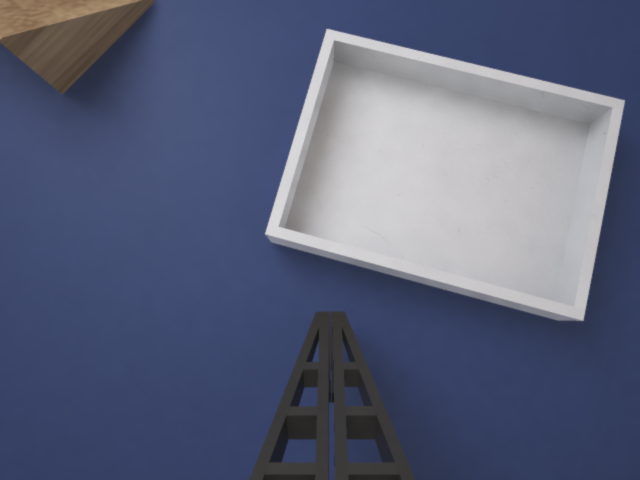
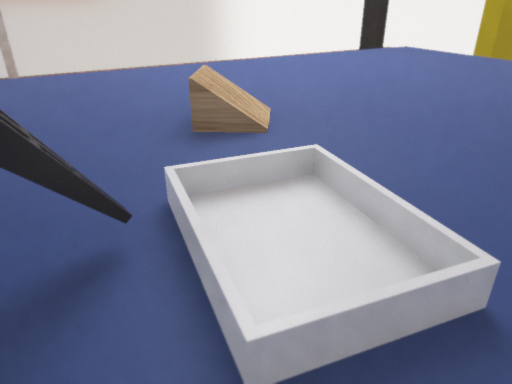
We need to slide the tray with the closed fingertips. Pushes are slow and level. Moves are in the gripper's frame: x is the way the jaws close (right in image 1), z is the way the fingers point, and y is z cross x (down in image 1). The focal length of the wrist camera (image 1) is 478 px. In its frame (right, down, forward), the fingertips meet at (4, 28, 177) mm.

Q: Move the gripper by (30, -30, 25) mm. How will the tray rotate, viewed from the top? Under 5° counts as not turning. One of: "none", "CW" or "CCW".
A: none

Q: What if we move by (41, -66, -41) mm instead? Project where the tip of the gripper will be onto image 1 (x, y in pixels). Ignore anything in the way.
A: (509, 200)

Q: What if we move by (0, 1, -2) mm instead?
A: (330, 322)

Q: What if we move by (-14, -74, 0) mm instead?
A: (280, 118)

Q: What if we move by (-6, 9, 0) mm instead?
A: (313, 335)

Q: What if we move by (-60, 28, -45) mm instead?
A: (145, 477)
